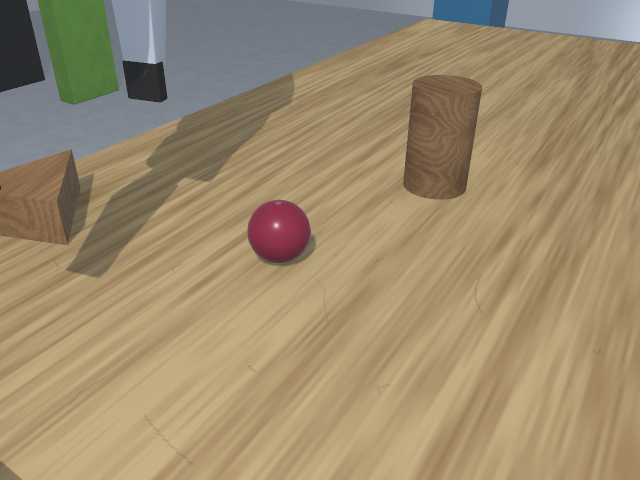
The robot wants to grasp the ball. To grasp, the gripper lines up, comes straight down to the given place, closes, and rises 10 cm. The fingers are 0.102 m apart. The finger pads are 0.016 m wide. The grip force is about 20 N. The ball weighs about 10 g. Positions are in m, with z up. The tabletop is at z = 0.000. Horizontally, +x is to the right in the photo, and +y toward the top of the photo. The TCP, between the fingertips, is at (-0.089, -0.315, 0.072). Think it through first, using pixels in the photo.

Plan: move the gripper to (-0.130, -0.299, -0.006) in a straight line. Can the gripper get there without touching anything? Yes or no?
Path of the gripper's tip: (76, 136) to (39, 267)
Height above the table: 0.072 m to -0.006 m
After 0.083 m, a finger hits the table at (97, 206).
Answer: No
